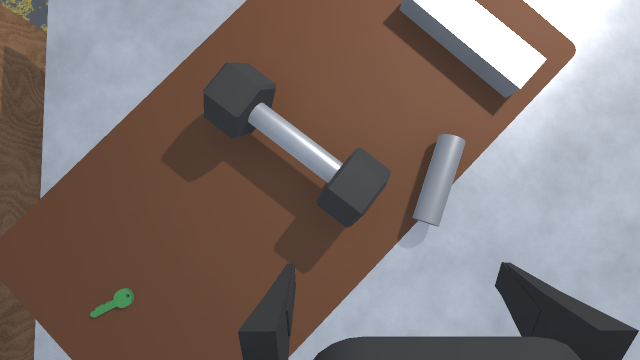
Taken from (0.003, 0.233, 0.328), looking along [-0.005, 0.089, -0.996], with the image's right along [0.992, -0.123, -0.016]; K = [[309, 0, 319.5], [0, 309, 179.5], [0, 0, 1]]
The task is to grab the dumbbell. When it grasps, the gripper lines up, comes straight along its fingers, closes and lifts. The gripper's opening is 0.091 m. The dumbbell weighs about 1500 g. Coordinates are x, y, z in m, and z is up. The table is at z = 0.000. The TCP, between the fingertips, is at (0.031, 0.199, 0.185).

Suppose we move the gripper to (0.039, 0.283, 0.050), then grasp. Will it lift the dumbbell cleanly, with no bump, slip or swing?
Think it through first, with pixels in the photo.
Open fingertips: (306, 148) and (407, 147)
Their height above the table: 0.050 m
Way in: clear.
The fingers overlap it by 0.016 m from their tips.
They meet a corner or a slope.
That's too steep for friction to hold.
Answer: No
